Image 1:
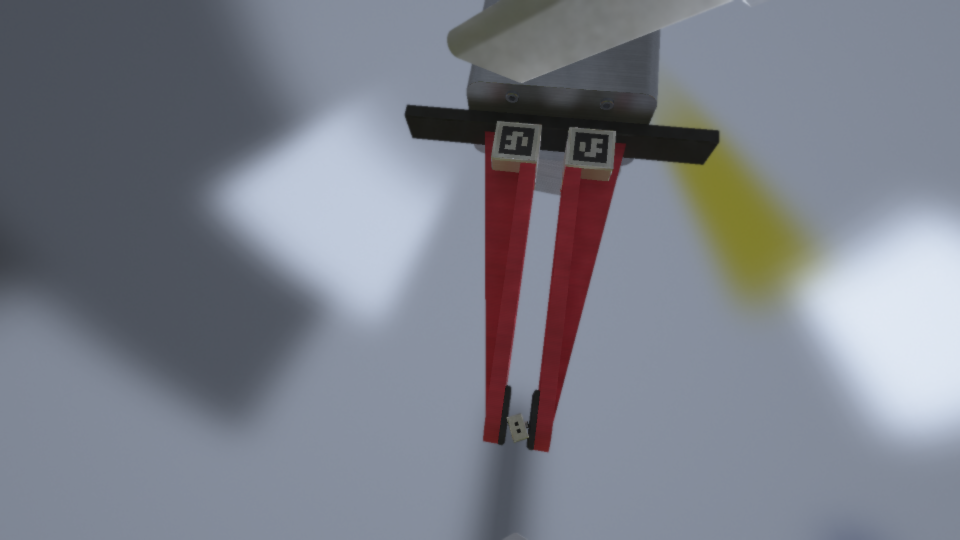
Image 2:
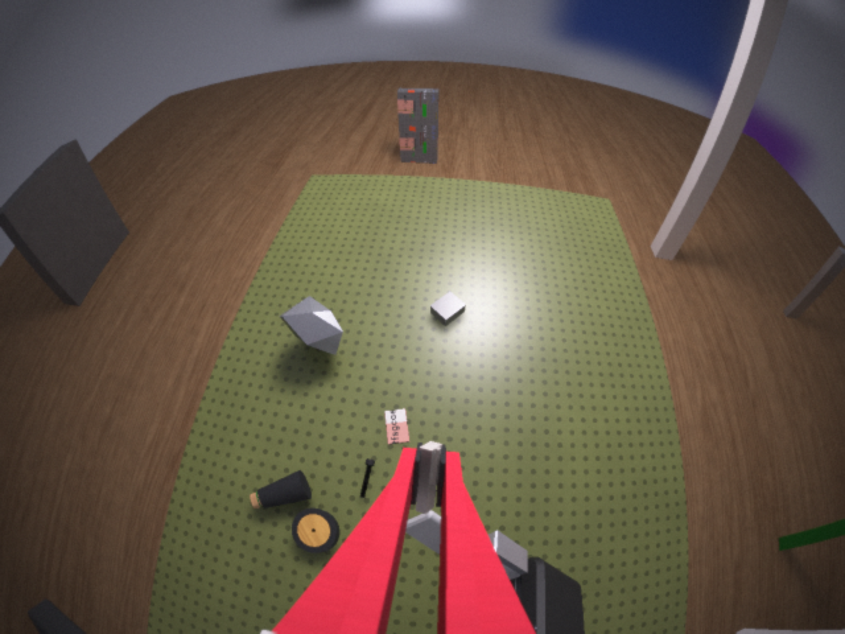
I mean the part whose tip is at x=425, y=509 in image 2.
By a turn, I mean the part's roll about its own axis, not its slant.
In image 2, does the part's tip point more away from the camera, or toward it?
Away
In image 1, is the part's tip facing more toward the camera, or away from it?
Toward
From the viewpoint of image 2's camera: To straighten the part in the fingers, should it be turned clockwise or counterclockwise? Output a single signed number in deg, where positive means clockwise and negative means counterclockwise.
-25.6
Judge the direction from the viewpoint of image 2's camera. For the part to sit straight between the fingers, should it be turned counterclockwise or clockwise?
Counterclockwise
